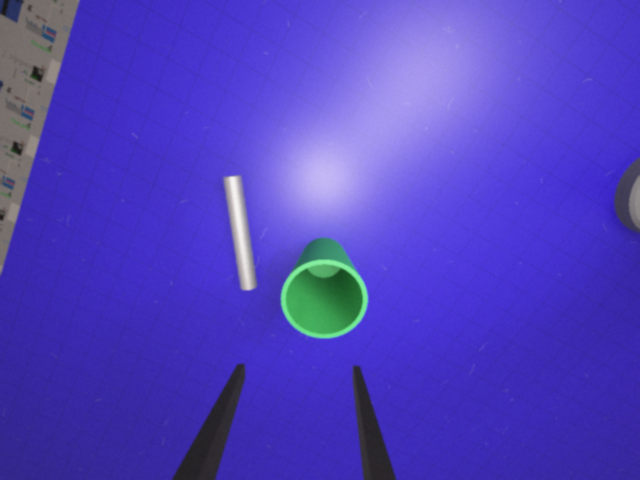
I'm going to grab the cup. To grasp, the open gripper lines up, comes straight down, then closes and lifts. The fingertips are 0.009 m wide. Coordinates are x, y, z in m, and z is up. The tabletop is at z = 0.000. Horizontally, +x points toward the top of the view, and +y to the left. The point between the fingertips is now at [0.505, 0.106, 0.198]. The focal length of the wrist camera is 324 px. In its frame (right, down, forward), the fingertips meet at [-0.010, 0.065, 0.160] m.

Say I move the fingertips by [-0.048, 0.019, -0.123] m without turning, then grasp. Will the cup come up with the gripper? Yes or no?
No
